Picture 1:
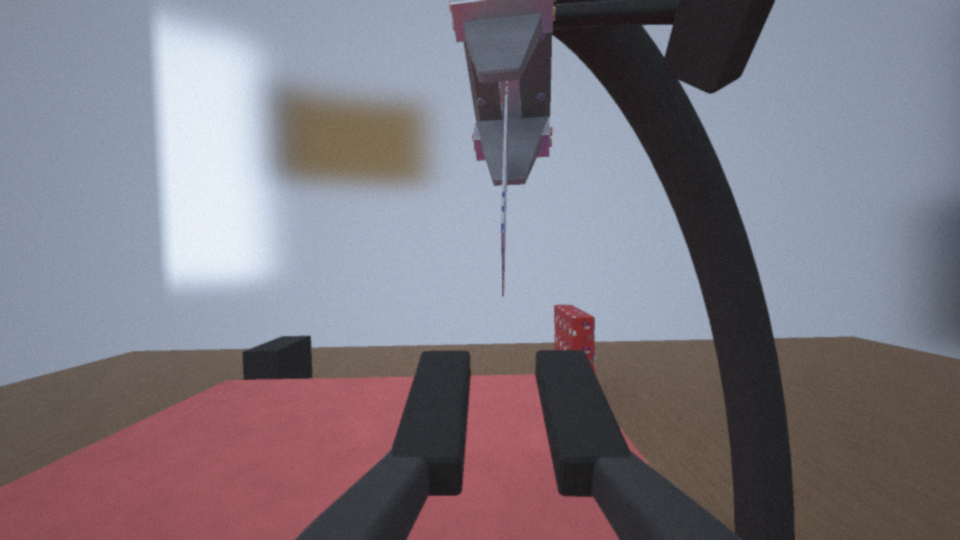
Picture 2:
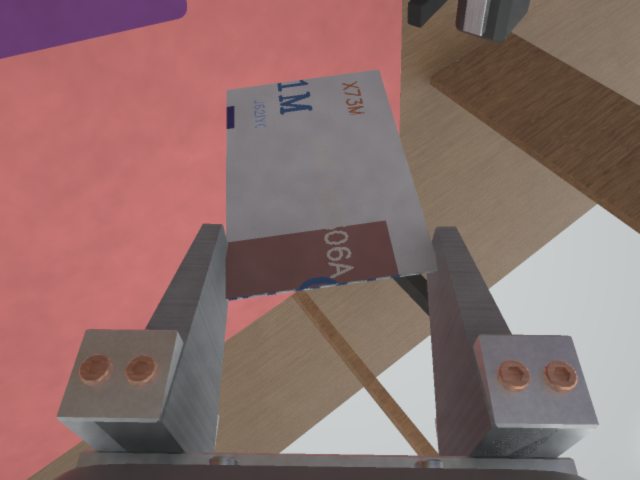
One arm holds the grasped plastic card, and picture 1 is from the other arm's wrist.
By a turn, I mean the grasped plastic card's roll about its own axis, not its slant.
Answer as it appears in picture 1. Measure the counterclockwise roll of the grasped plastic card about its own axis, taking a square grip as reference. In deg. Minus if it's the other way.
-5
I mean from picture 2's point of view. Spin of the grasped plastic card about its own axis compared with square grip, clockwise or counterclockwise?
Counterclockwise
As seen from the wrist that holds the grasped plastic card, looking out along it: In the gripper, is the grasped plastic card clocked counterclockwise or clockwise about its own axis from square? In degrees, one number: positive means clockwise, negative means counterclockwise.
-5
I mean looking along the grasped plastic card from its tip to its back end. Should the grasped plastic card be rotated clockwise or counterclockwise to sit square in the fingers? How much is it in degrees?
5° counterclockwise
